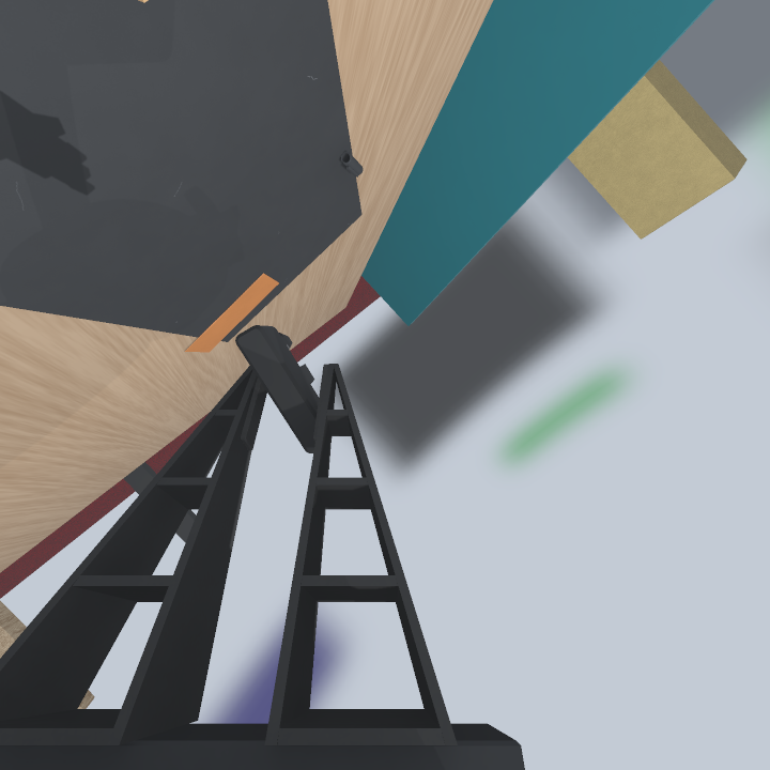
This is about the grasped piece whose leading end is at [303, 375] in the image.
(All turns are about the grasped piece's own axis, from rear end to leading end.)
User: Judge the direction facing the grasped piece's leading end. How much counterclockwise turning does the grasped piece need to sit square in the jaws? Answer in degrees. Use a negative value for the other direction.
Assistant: 30
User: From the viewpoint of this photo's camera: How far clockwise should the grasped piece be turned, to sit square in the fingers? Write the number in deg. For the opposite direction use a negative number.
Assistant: 30
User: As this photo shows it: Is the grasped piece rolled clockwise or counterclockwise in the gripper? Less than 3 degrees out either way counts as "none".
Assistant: Counterclockwise
